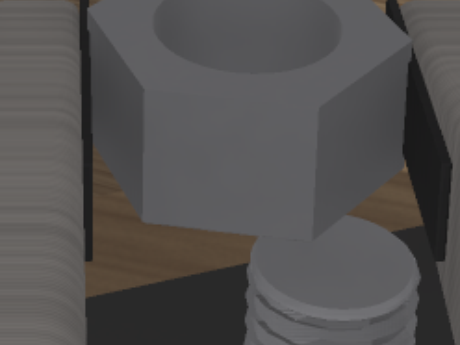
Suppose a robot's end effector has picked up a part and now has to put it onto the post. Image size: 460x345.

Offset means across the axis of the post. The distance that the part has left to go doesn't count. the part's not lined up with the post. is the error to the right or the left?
to the left
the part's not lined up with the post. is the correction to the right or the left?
to the right
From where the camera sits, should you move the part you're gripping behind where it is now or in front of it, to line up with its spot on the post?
In front
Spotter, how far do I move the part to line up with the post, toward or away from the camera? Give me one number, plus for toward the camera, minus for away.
+2.2 mm
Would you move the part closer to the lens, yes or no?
Yes
